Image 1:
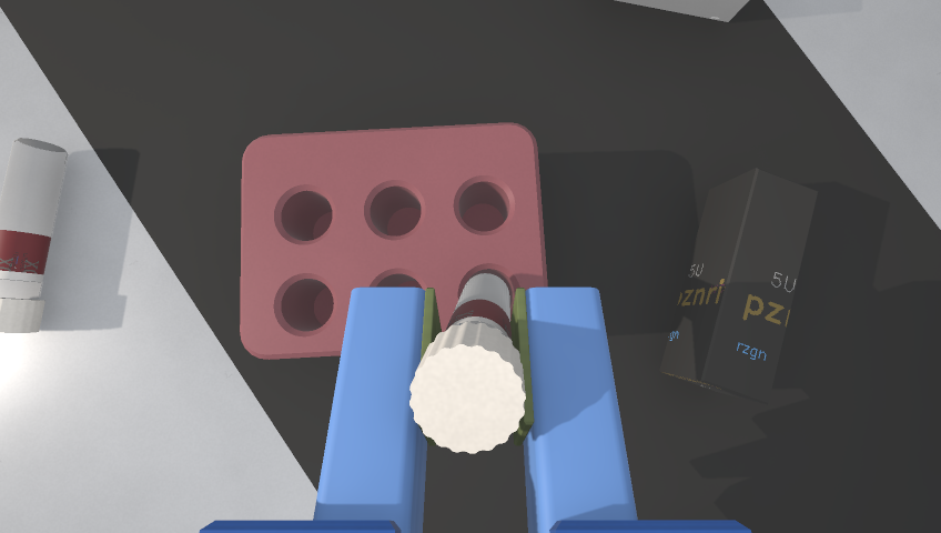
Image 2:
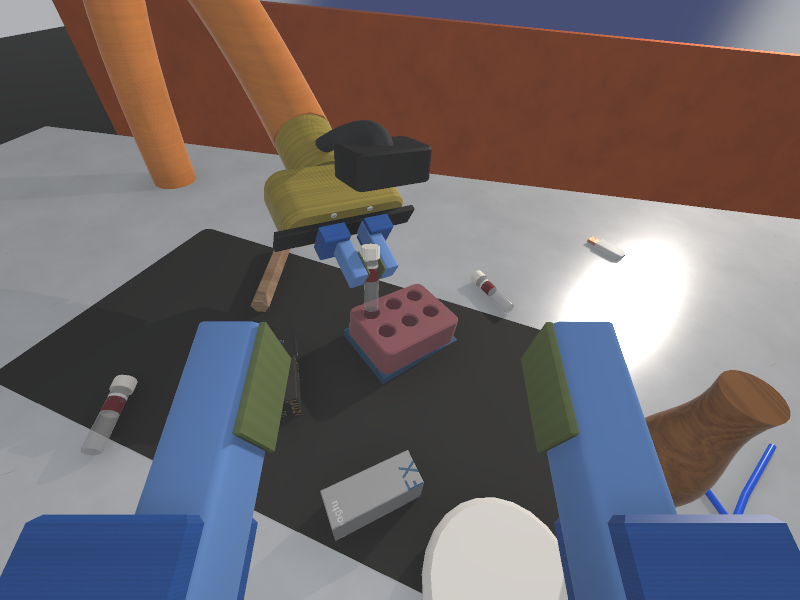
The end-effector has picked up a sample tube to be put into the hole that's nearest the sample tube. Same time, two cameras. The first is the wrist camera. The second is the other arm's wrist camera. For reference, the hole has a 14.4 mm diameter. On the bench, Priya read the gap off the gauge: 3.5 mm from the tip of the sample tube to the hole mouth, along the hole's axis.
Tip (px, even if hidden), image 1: [486, 295]
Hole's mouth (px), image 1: [489, 294]
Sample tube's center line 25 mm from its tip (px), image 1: [480, 324]
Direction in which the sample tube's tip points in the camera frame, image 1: [0.07, -0.17, 0.98]
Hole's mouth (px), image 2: [370, 312]
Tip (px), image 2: [371, 309]
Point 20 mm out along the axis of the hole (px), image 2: [372, 295]
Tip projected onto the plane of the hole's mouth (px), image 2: [371, 311]
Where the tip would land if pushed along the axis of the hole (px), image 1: [485, 296]

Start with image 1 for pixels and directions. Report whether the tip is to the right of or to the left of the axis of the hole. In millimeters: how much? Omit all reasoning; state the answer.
Left, 1.0 mm

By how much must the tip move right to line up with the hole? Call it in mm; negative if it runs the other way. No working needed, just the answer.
1.0

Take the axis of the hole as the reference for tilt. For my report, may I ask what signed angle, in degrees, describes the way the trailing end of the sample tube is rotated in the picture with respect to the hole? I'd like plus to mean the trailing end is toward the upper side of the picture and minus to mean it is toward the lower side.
-16°

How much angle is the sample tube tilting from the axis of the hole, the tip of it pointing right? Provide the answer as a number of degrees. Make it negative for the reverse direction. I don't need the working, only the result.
4

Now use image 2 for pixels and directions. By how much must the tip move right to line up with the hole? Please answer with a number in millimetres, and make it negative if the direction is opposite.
-0.6
